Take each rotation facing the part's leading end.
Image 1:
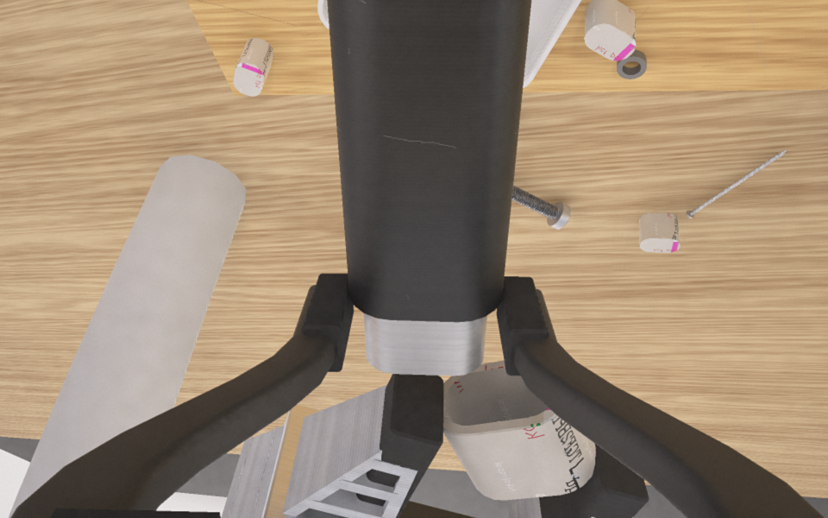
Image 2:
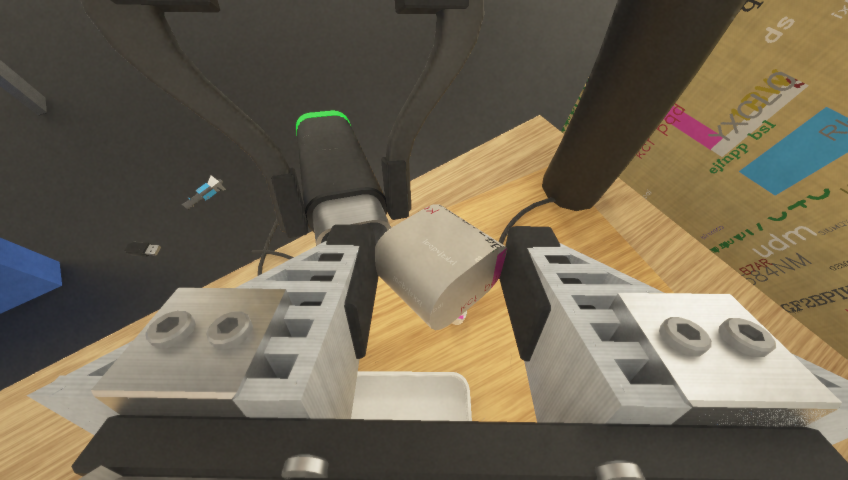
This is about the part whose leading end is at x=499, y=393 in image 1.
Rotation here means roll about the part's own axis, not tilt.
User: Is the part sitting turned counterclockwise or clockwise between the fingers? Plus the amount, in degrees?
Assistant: clockwise, 4°
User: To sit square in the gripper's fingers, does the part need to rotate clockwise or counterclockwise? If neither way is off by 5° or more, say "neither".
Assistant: neither
